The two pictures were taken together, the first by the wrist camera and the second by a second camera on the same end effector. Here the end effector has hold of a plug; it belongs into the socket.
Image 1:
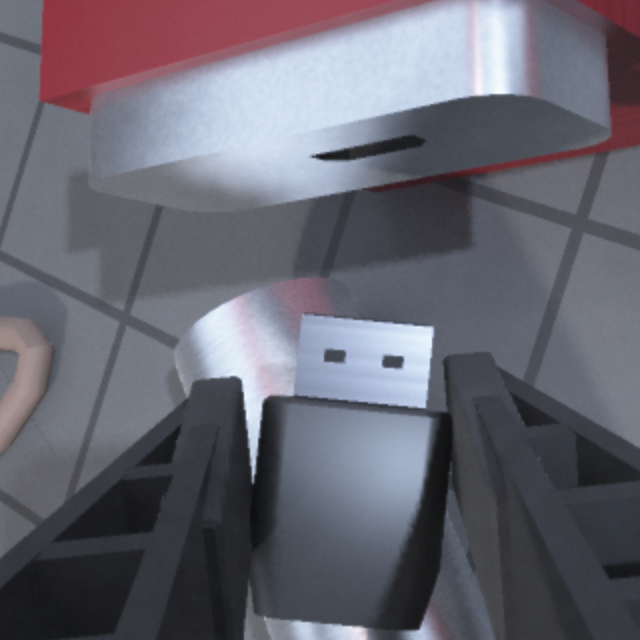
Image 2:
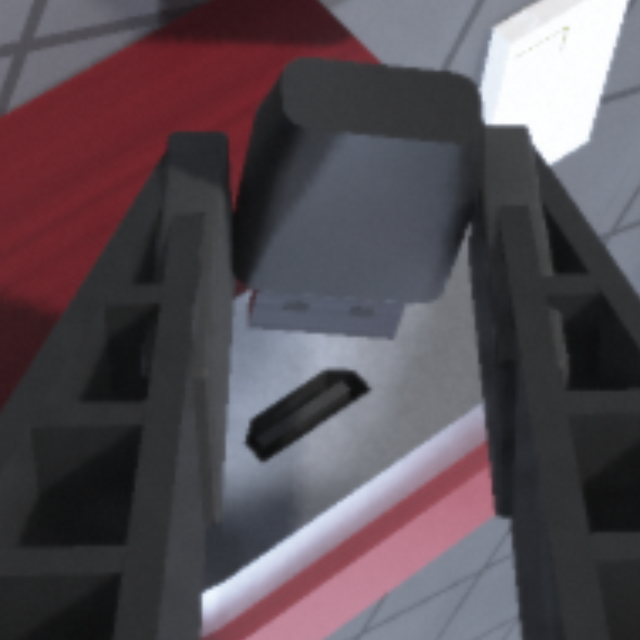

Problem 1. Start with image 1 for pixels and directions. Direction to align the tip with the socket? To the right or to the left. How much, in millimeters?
Right, 0.7 mm
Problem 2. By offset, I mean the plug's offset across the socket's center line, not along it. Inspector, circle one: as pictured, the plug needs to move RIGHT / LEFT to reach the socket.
Right
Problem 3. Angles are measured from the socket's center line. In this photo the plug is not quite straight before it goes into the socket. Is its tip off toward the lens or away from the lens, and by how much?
Toward the lens, 4°
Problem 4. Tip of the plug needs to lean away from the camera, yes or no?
Yes
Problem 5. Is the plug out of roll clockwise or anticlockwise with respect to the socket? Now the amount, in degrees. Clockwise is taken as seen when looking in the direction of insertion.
Clockwise, 38°
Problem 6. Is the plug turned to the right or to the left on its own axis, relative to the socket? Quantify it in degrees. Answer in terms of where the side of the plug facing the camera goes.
Right, 38°
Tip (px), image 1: (367, 319)
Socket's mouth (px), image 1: (371, 149)
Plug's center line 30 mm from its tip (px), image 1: (338, 605)
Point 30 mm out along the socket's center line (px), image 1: (376, 423)
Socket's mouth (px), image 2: (303, 409)
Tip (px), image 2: (320, 316)
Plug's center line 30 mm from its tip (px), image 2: (380, 109)
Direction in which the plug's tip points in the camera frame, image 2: [-0.20, 0.61, 0.76]
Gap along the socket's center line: 19.0 mm
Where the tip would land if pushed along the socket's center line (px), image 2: (310, 413)
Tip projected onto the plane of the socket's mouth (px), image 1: (364, 149)
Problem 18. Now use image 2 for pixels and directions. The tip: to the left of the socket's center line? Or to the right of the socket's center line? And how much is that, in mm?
Right, 0.8 mm
